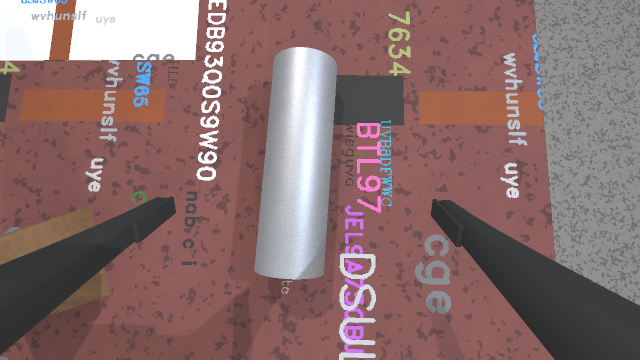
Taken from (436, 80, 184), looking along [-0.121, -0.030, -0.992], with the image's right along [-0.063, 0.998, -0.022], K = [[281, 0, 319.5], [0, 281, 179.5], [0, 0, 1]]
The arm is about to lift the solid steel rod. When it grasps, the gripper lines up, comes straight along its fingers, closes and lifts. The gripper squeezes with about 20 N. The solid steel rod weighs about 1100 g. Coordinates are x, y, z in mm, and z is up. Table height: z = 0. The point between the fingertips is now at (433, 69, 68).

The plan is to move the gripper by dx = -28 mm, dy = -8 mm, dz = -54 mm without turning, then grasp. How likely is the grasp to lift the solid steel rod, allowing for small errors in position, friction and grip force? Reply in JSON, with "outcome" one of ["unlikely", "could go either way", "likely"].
{"outcome": "could go either way"}

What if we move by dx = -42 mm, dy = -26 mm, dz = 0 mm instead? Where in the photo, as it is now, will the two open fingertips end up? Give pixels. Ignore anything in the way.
(129, 103) and (371, 103)

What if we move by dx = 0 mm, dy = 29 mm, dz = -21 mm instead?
(258, 209) and (477, 212)

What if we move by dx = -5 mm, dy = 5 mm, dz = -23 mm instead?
(211, 197) and (424, 199)
